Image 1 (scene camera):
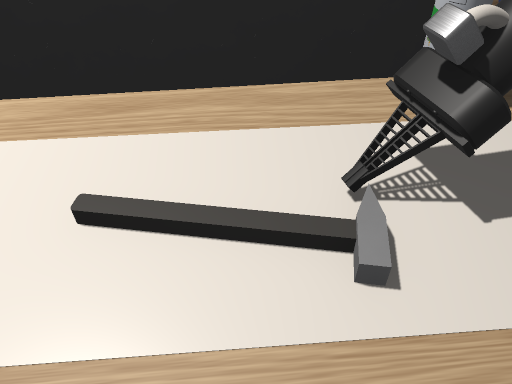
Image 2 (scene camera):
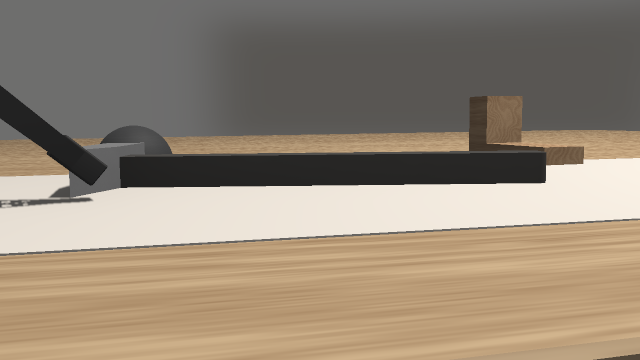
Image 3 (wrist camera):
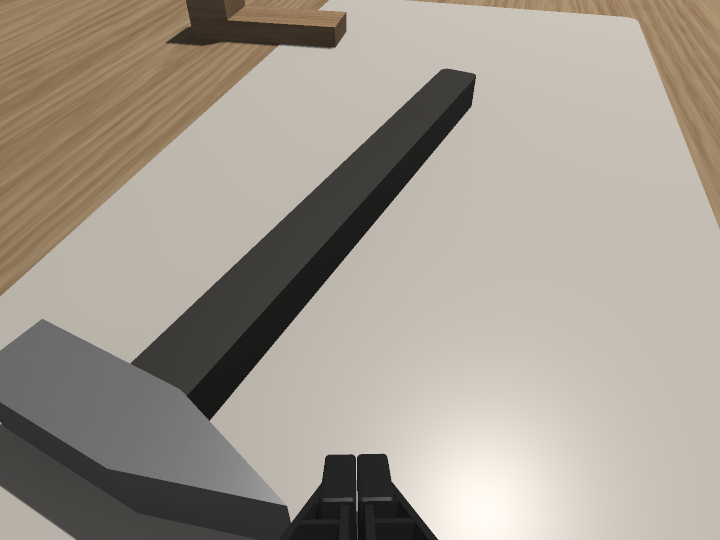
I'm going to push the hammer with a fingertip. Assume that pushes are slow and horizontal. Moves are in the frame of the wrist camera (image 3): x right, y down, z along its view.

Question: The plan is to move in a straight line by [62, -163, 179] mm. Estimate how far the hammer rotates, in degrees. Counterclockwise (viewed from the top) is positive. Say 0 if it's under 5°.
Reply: 0

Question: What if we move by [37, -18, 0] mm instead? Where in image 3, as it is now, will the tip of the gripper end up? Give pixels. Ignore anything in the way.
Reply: [518, 401]
